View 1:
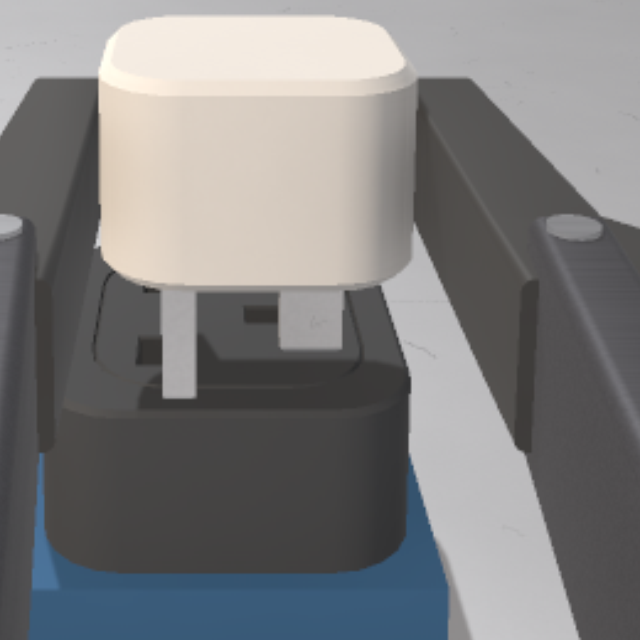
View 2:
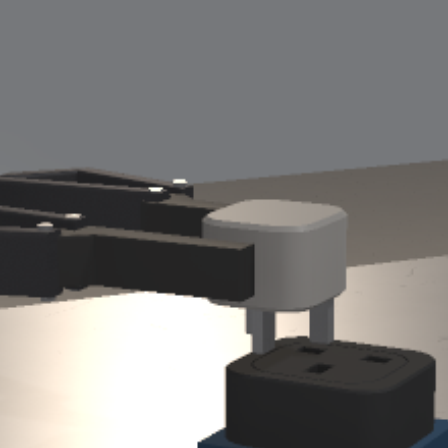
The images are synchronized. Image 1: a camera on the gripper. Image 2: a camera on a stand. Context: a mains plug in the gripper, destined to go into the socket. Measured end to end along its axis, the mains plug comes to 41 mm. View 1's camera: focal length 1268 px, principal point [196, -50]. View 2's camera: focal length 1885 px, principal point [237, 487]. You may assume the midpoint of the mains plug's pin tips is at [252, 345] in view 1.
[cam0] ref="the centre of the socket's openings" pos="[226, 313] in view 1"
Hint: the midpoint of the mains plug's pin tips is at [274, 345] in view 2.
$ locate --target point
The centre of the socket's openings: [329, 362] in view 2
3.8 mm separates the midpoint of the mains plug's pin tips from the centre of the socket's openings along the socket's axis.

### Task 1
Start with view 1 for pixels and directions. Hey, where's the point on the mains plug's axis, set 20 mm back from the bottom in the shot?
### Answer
[253, 200]
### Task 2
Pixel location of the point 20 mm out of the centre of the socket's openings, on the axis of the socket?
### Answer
[227, 182]
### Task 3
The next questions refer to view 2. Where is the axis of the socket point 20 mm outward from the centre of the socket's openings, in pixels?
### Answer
[330, 297]
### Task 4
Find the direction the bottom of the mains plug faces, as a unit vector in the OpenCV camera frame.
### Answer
[0.00, 0.94, 0.33]
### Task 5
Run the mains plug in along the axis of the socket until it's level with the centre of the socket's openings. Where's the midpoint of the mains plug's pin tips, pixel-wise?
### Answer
[274, 357]
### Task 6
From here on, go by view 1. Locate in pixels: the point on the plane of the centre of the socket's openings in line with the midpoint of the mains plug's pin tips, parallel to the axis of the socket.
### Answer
[252, 372]
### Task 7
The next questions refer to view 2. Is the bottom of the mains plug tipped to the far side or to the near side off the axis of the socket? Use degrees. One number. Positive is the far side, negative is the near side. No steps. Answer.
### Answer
0.0
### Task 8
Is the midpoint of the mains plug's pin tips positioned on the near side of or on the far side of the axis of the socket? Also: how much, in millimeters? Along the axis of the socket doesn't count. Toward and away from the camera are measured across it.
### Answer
5 mm to the far side
